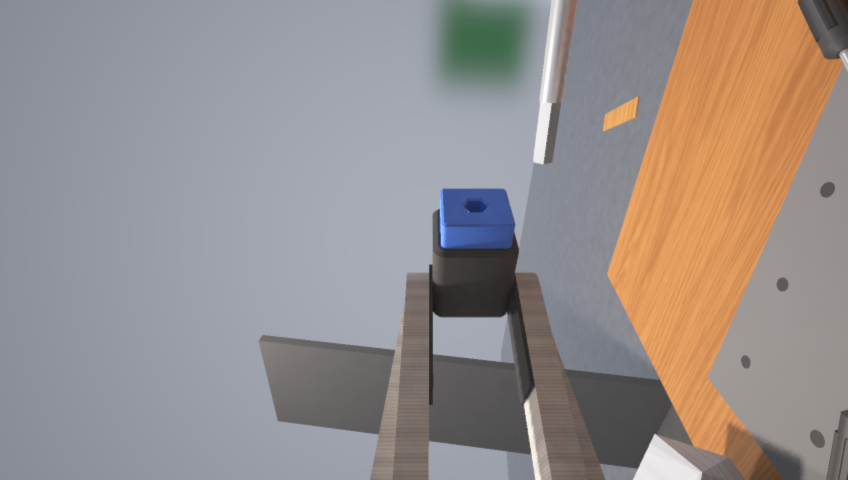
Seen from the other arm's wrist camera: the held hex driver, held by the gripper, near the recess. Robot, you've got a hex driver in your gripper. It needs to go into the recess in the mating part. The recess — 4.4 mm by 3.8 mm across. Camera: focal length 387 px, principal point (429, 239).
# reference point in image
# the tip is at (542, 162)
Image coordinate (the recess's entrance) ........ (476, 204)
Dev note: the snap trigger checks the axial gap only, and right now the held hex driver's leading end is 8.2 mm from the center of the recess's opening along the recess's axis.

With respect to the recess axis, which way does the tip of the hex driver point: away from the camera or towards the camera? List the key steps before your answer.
If it were straight, the hex driver would be seen about 62° from end-on
It's seen about 74° from end-on
Its tail end leans 74 - 62 = 12° away from the camera, so its tip points towards the camera
Final answer: Towards
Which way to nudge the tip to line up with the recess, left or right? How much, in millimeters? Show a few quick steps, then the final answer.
Tip at (542, 162), recess at (476, 204)
Gap along the axis ≈ 8.2 mm
Pushed straight in, it lands at (534, 201)
Its miss has a component of 57.1 px right
Scale that way ≈ 5.5 px/mm
Offset = 57.1 / 5.5 = 10.4 mm
Final answer: 10.4 mm left
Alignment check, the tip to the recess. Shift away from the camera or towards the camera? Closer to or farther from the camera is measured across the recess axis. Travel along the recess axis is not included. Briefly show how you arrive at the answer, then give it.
Tip at (542, 162), recess at (476, 204)
Gap along the axis ≈ 8.2 mm
Pushed straight in, it lands at (534, 201)
Its miss has a component of 10.8 px away from the camera
Scale that way ≈ 3.05 px/mm
Offset = 10.8 / 3.05 = 3.5 mm
Final answer: Towards
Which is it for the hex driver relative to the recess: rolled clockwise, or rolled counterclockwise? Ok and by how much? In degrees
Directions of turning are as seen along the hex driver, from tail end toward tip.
19 deg counterclockwise
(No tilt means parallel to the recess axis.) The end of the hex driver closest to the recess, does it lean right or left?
It leans right.
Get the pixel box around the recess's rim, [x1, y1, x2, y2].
[464, 199, 487, 211]
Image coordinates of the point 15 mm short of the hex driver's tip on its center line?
(555, 67)
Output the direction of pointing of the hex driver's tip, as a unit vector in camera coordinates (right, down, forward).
[0.01, 0.88, 0.47]
